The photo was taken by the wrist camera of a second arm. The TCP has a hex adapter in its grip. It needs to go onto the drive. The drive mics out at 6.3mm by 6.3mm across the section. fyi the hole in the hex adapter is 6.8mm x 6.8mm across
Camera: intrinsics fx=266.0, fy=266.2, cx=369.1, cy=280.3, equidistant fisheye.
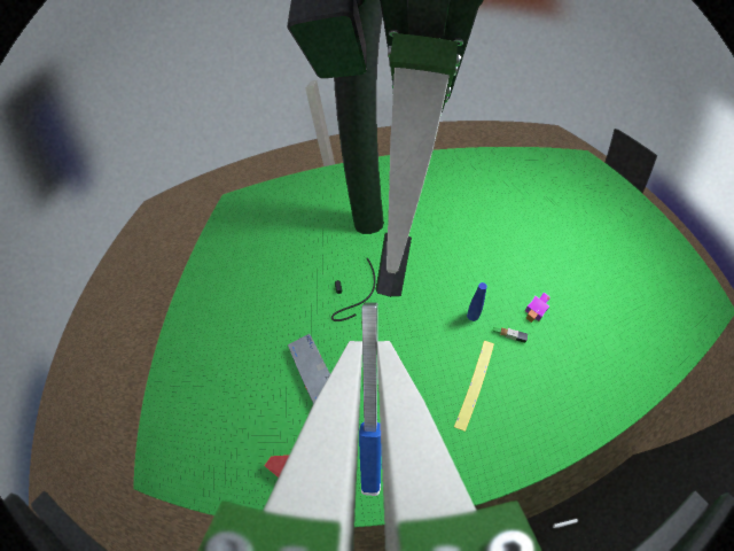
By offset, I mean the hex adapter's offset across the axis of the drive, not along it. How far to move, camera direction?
14.3 mm toward the camera.
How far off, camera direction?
14.3 mm too far from the camera.
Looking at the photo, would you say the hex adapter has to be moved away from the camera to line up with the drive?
No
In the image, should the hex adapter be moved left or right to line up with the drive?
Left
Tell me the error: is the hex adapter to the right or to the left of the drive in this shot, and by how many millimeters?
To the right, 8.1 millimeters
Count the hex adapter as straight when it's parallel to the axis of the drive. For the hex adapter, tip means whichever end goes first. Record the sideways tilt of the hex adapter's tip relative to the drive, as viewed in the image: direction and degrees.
Left, 9.0°
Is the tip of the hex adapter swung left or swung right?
It's swung left.
